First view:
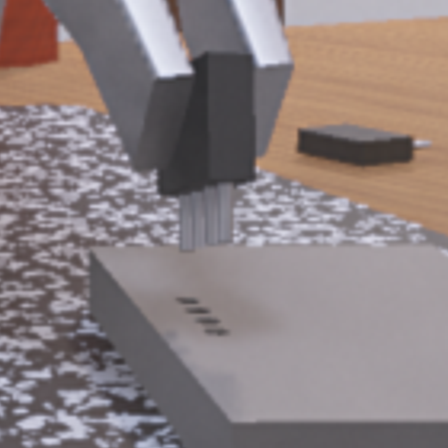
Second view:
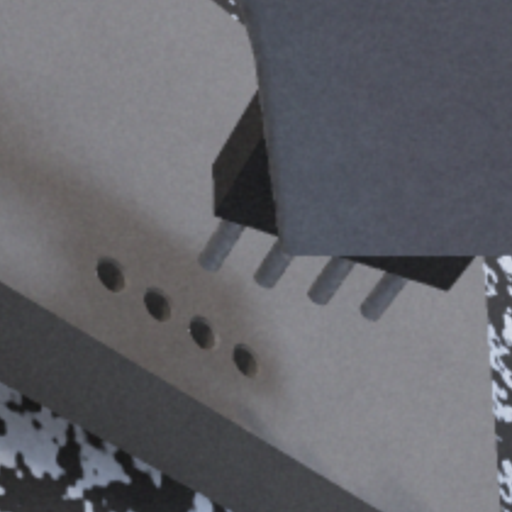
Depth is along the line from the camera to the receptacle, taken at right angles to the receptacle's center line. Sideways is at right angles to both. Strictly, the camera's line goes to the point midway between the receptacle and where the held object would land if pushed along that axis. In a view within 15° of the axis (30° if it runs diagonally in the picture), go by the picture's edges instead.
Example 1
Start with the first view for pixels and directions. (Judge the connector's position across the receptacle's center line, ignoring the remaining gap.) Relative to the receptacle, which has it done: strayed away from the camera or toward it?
toward
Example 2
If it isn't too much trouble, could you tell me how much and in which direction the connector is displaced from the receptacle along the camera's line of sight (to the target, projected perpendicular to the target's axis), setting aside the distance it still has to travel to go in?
4 mm toward the camera
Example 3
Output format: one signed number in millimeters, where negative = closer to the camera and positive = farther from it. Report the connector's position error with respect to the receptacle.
-4
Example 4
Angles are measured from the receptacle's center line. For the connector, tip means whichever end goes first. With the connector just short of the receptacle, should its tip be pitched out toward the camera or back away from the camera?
Back away from the camera
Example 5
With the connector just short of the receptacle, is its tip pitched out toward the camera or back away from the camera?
Out toward the camera
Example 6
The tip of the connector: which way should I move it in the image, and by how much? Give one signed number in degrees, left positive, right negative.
2°
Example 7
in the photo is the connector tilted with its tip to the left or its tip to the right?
right
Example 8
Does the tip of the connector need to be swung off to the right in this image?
No.
